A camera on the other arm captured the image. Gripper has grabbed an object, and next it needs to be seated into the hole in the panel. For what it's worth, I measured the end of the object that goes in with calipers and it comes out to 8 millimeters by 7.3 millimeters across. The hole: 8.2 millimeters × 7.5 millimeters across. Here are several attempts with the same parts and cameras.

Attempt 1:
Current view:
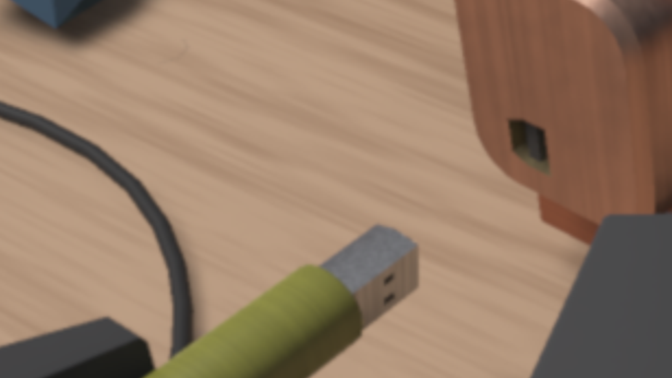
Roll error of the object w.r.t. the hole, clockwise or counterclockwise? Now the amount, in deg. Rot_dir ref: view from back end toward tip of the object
Clockwise, 10°

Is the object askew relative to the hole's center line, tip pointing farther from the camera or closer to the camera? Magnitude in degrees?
Farther, 3°

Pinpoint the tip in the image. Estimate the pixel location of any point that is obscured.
[399, 251]

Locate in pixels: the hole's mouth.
[528, 144]

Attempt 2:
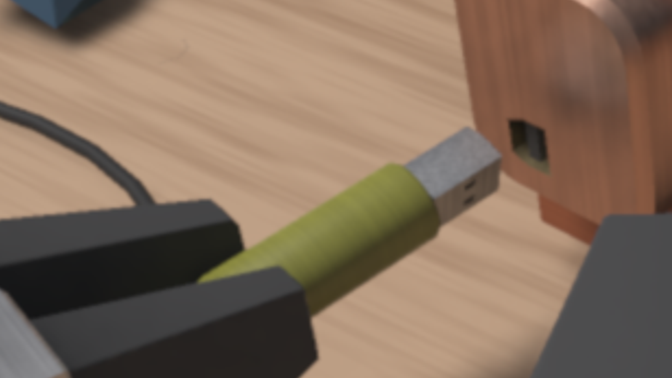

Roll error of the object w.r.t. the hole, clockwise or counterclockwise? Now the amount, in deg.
Clockwise, 20°

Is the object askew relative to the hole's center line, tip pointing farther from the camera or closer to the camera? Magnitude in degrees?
Closer, 7°

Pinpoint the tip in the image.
[484, 154]

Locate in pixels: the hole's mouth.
[528, 144]

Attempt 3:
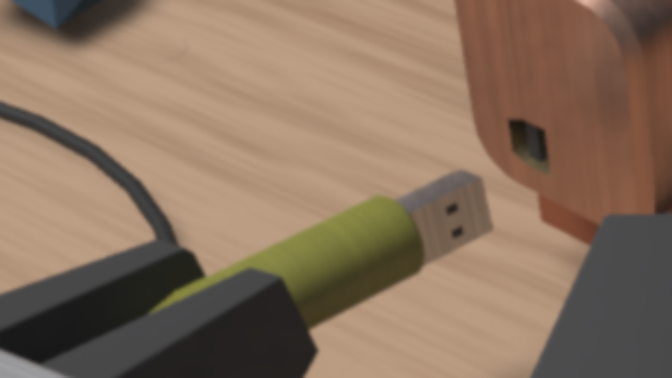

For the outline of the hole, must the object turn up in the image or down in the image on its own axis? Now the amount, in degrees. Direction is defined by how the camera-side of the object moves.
Down, 11°

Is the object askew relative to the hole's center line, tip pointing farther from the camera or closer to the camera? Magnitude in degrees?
Closer, 2°

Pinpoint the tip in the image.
[472, 196]

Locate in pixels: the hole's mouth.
[528, 144]

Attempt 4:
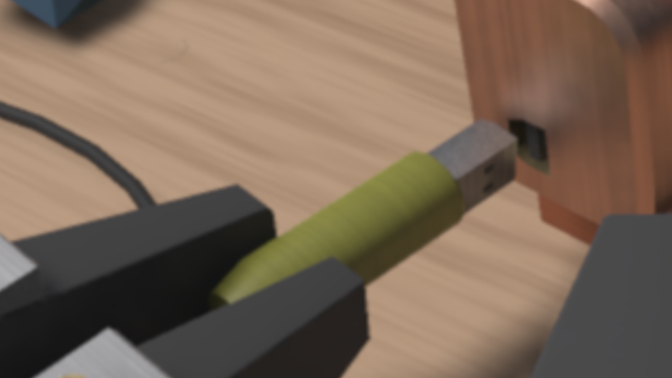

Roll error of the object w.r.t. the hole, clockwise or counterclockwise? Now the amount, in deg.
Clockwise, 11°

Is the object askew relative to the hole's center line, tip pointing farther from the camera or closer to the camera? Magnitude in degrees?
0°

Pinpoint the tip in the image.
[499, 145]

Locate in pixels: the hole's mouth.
[528, 144]

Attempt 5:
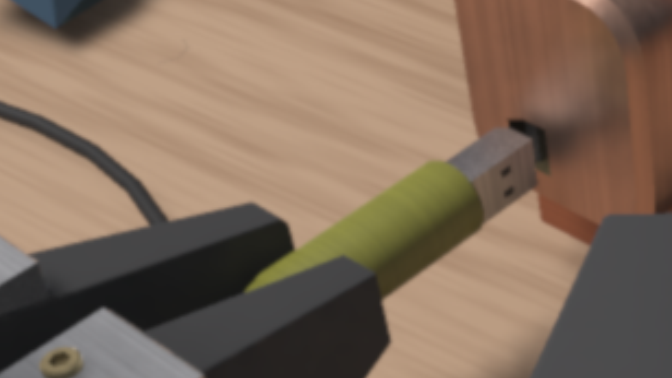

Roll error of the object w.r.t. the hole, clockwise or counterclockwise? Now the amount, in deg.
0°

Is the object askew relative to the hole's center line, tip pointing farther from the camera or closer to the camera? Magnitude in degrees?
0°

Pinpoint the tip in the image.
[517, 152]

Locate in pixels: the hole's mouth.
[528, 144]

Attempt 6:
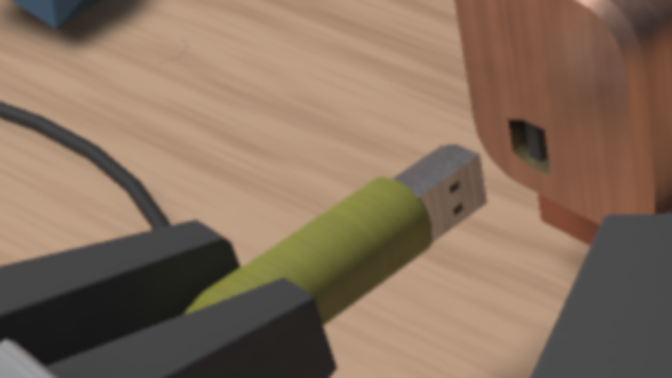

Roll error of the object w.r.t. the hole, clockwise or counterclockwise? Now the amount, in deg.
Counterclockwise, 2°

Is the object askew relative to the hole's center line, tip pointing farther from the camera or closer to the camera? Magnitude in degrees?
Farther, 4°

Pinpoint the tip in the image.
[465, 169]

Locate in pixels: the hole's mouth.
[528, 144]

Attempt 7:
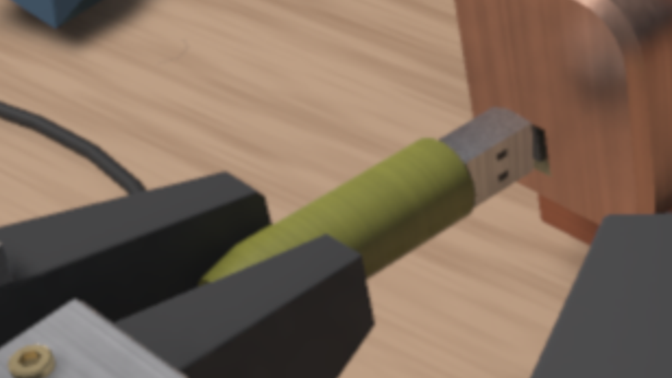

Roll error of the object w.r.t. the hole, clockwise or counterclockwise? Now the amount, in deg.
Clockwise, 4°

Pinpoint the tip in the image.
[514, 134]

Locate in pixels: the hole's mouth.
[528, 144]

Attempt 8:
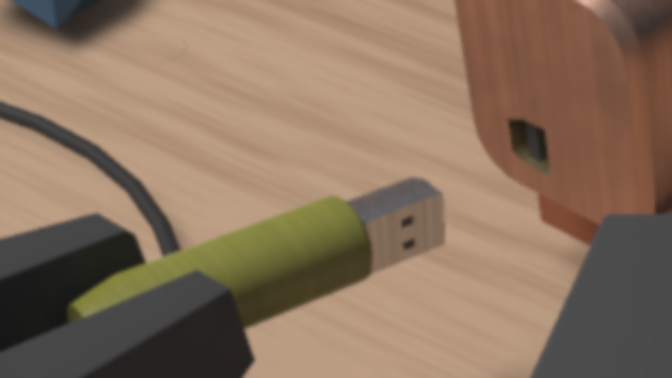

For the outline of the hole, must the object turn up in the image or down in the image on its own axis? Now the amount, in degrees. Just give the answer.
0°

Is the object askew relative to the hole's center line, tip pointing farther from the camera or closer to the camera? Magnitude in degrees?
Closer, 1°

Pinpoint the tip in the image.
[429, 206]

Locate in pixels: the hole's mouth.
[528, 144]
